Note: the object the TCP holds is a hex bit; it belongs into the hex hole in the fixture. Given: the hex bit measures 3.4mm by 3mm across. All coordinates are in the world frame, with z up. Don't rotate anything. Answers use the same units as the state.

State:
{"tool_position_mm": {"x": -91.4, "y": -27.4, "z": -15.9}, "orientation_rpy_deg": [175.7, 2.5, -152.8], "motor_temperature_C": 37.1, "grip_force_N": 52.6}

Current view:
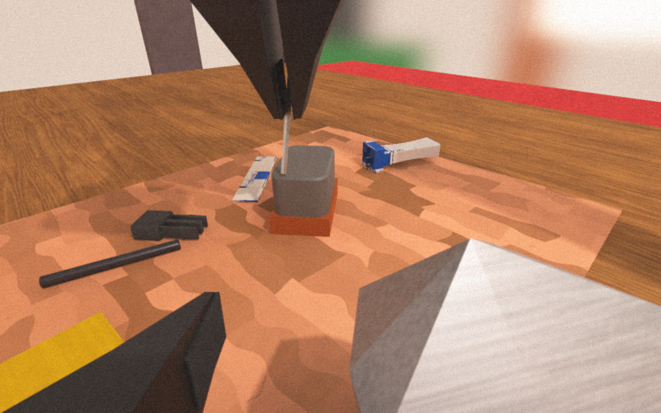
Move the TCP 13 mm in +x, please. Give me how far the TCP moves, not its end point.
{"x": 13.0, "y": 0.0, "z": 0.0}

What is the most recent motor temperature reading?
37.1 C
